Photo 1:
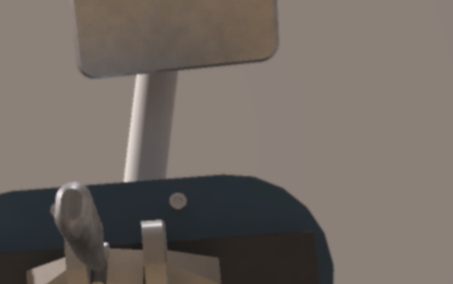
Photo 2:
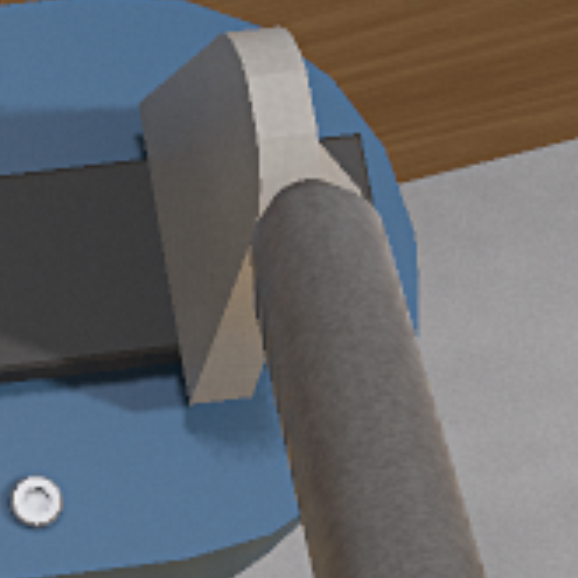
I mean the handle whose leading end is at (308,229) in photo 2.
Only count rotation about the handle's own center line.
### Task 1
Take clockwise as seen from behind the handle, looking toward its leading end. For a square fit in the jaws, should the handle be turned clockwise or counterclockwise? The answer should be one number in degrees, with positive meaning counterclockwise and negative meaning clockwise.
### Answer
-7
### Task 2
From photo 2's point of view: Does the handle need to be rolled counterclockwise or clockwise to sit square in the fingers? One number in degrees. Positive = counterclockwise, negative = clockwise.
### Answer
-7
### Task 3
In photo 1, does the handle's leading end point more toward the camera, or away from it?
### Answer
Toward
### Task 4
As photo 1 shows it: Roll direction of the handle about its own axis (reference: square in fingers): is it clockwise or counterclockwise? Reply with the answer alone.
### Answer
Clockwise
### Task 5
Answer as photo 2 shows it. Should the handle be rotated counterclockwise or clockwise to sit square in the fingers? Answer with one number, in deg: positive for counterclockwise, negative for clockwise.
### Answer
-7
